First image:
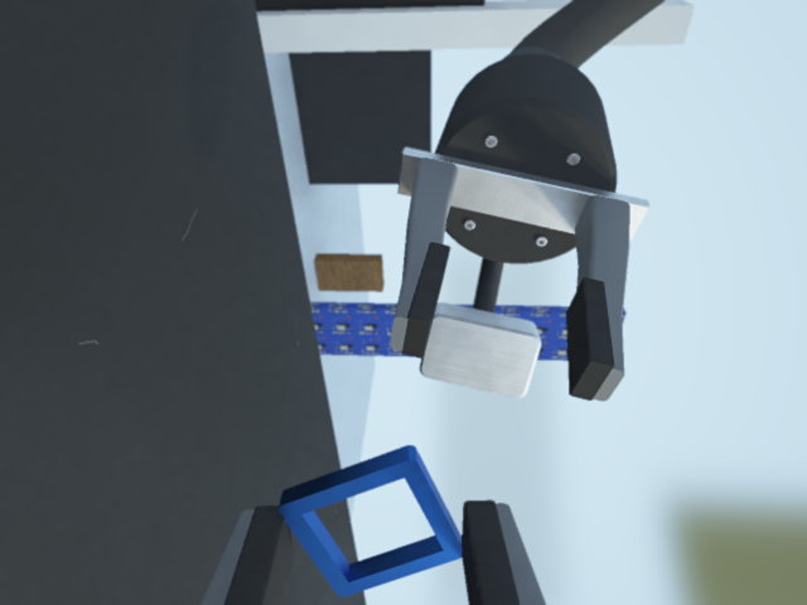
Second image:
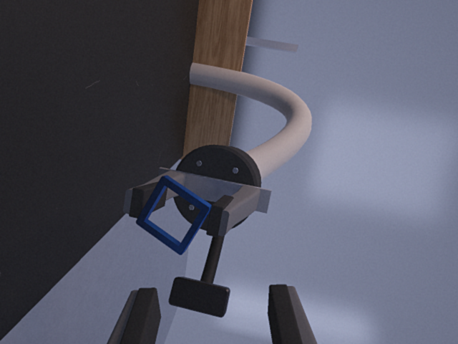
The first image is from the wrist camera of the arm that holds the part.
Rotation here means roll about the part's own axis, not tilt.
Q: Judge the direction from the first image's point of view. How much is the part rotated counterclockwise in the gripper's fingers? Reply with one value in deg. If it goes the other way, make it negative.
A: 21.5
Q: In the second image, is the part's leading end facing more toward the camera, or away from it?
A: toward
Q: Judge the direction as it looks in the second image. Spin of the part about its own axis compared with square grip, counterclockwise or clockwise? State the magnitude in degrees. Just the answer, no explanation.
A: clockwise, 21.5°
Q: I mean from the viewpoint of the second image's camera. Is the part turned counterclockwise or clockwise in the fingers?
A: clockwise
